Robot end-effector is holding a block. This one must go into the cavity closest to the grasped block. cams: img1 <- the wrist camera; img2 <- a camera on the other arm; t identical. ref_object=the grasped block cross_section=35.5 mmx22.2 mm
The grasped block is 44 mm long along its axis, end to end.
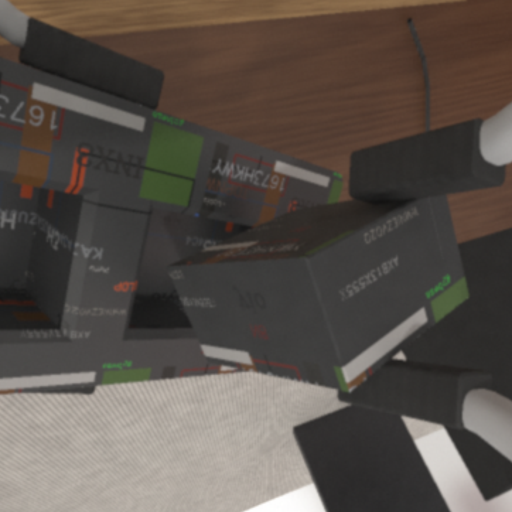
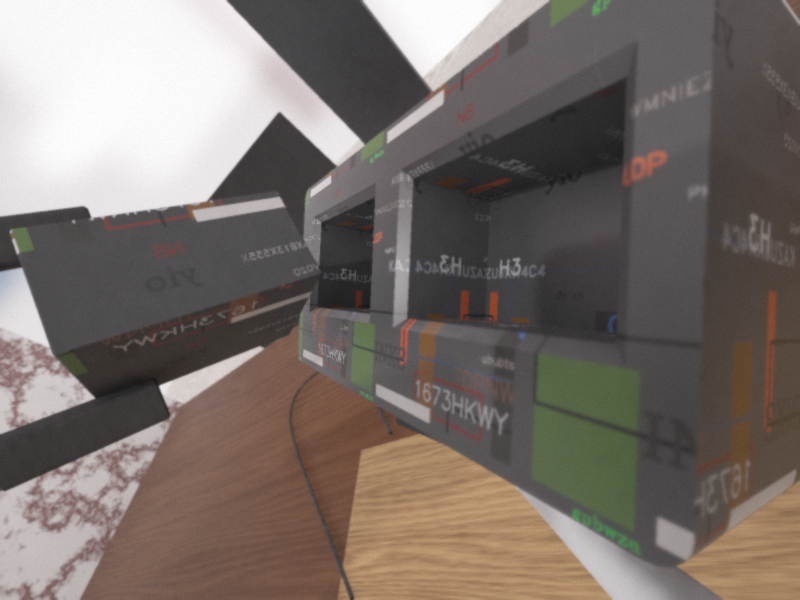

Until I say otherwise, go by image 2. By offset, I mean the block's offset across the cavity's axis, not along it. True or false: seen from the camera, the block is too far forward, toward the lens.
True
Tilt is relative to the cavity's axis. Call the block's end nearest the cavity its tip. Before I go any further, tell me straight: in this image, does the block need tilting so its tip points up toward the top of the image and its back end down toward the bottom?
No
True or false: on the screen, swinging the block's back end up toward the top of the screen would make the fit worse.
False
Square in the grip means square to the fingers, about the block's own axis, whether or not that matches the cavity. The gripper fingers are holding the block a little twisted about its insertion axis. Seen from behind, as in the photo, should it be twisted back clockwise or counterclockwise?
Clockwise
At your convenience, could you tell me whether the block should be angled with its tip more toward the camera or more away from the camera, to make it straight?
Toward
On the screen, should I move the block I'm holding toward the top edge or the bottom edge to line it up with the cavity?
top
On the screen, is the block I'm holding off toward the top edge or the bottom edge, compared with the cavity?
bottom
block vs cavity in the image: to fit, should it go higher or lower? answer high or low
high
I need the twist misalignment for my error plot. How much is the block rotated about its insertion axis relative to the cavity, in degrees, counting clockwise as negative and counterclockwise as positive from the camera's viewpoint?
28°
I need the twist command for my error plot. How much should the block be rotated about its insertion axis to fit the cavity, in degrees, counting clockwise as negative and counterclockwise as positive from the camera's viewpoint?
-28°
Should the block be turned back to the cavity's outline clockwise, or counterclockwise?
clockwise
